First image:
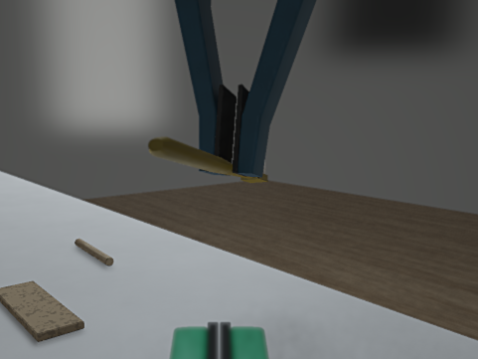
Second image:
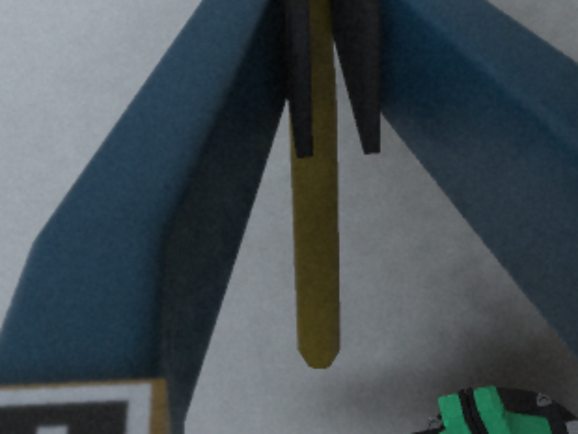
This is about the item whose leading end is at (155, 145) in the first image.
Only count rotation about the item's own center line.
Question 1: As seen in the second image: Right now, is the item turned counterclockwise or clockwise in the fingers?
clockwise
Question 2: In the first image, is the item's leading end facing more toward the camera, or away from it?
toward
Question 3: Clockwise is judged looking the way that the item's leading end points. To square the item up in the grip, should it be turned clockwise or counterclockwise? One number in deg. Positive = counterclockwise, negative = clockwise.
7
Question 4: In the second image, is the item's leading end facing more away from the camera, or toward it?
away
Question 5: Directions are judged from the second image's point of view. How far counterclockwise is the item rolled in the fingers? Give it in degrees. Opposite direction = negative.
-7
